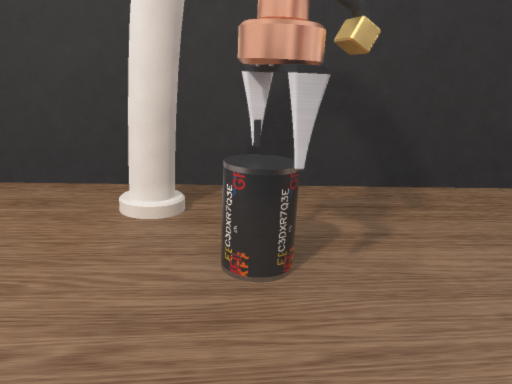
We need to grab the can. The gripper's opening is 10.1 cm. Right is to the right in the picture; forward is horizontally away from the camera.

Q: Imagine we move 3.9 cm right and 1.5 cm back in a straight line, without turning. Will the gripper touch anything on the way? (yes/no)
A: no
